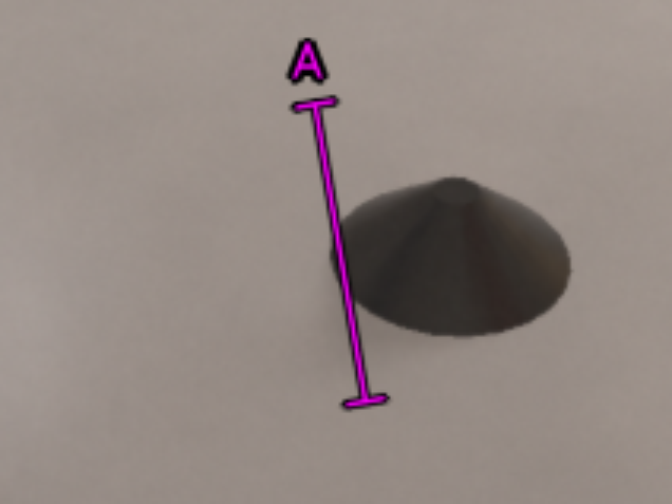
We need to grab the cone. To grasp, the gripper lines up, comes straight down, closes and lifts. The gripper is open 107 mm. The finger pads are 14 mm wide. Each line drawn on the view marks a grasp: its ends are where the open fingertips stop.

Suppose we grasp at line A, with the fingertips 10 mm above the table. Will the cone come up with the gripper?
No.
